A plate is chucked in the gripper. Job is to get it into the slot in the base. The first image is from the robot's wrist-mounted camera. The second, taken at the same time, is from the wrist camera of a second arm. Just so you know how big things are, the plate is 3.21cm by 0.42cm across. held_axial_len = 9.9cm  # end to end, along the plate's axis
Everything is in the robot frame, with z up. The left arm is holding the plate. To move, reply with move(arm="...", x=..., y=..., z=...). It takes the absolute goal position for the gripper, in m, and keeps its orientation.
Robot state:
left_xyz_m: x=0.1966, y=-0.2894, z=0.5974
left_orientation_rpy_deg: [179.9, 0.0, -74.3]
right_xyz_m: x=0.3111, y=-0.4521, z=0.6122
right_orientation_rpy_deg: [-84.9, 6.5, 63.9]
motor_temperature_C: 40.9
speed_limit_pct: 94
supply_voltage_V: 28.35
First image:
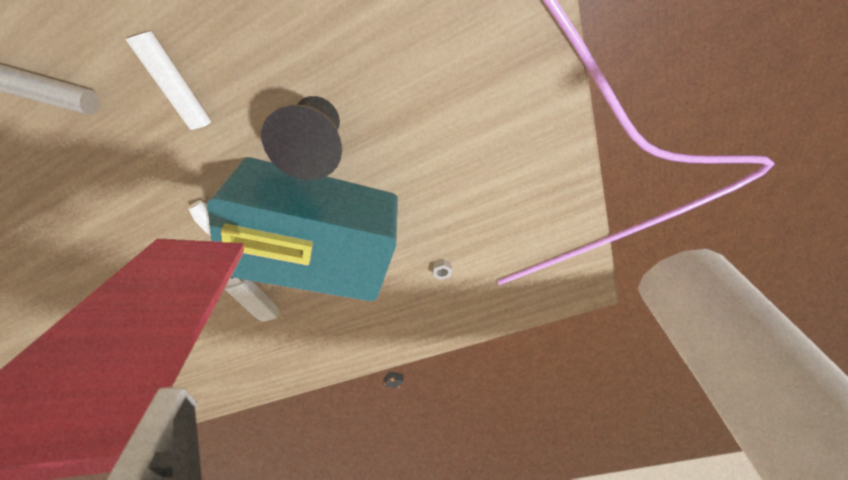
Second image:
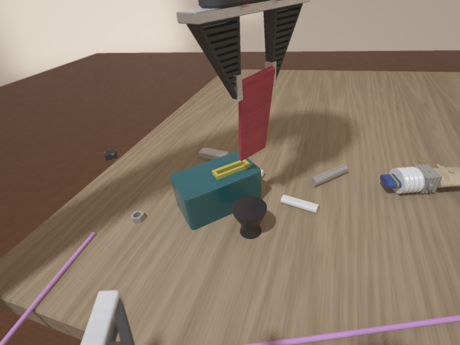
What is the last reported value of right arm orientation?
[-84.9, 6.5, 63.9]

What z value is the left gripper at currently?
0.5974

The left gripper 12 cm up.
move(arm="left", x=0.1966, y=-0.2894, z=0.7174)
